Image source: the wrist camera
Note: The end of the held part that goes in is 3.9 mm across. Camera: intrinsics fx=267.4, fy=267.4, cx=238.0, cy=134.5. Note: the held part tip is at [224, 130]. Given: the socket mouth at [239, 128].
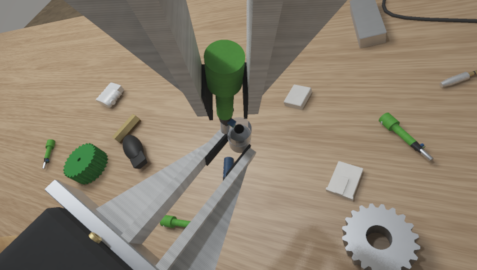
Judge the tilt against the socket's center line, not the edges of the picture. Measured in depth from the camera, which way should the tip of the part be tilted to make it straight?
Away from the camera

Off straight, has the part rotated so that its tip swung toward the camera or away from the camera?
Toward the camera

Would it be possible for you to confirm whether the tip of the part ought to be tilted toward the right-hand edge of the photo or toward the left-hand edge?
It ought to be tilted toward the right-hand edge.

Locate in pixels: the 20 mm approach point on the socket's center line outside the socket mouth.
[238, 111]

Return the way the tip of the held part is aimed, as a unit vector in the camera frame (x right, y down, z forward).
[-0.05, 0.36, 0.93]

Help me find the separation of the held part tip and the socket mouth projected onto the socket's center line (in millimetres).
0

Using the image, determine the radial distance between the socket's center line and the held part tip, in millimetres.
6
